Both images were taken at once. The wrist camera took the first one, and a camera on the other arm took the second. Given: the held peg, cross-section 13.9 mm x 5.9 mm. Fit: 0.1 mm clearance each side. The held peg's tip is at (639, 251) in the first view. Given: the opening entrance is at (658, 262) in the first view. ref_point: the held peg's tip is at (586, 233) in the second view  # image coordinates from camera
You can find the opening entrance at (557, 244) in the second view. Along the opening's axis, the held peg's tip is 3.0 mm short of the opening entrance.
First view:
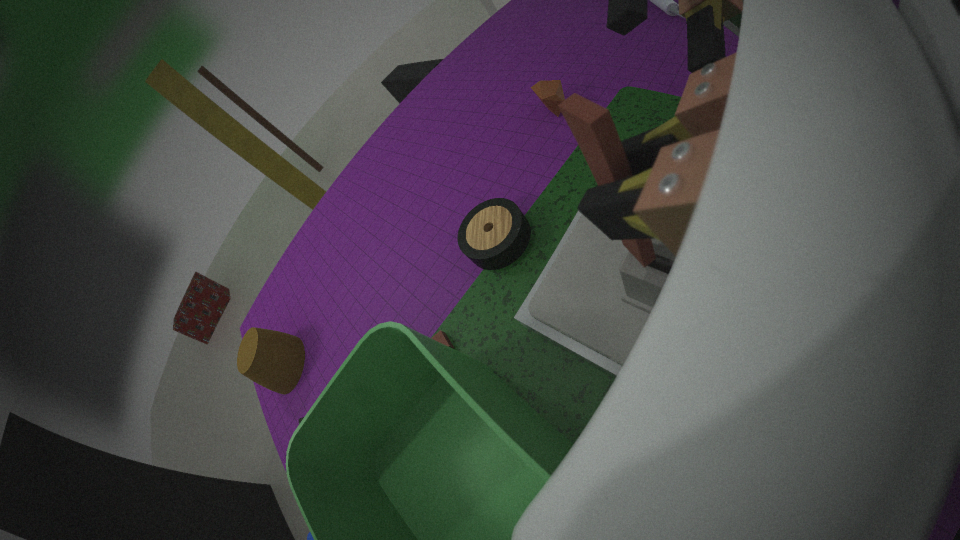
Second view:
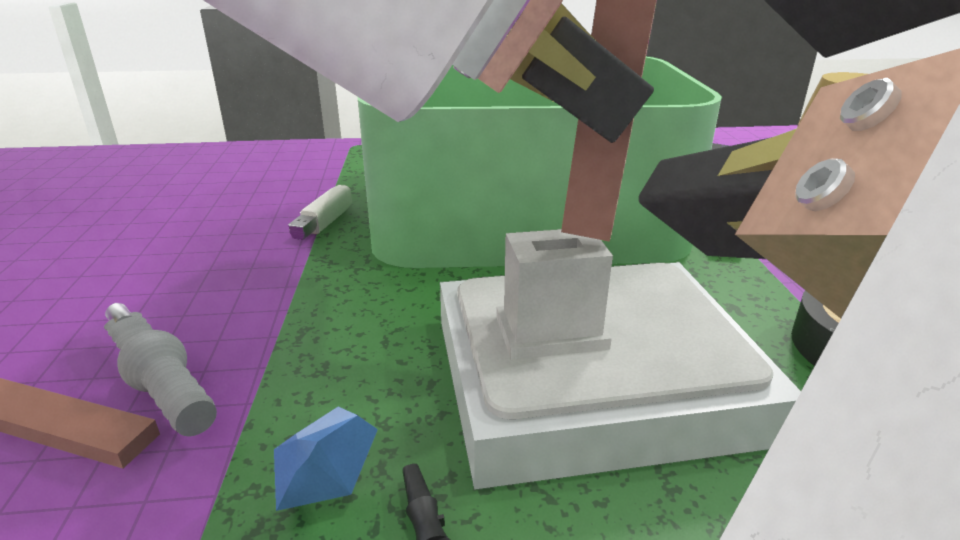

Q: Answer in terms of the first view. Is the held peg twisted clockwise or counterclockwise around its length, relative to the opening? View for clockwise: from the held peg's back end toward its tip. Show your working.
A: Across its tip, its midline runs from (633, 256) to (644, 246)
Matched to the opening, that would run from (636, 257) to (642, 245)
So it's rolled about 26° clockwise
=> clockwise

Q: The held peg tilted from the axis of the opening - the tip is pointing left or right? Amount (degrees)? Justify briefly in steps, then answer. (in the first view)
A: Tip at (639, 251)
50 mm back along its center line: (606, 162)
If it were straight, that would be at (620, 163)
The difference has a component of 13.2 px left
At about 3.52 px/mm, that's 13.2 / 3.52 = 3.8 mm
Its back end leans asin(3.8 / 50) = 4° that way, so its tip points right
=> 4° right

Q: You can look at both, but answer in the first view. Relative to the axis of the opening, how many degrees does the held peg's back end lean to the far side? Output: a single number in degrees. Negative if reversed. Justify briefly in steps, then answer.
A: If it were straight, the held peg would be seen about 29° from end-on
It's seen about 31° from end-on
Its back end leans 31 - 29 = 2° to the far side, so its tip points to the near side
=> 2

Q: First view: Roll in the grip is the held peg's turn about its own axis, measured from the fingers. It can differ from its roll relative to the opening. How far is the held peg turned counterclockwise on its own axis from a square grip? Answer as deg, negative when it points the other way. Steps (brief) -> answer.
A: Across its tip, its midline runs from (633, 256) to (644, 246)
Square in the fingers, that would run from (636, 257) to (642, 245)
So it's rolled about 26° clockwise
=> -26

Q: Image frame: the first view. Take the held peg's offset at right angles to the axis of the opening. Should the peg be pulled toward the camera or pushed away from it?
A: pulled

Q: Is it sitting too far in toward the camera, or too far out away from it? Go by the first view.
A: Too far out away from it
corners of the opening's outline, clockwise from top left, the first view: (645, 250), (677, 262), (672, 275), (639, 262)
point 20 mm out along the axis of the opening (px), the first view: (656, 235)
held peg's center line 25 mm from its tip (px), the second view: (600, 148)
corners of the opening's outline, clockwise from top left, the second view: (531, 241), (577, 237), (584, 247), (536, 250)
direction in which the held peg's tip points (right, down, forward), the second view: [-0.08, 0.89, 0.46]
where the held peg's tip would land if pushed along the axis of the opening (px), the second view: (585, 242)
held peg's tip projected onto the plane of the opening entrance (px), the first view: (640, 255)
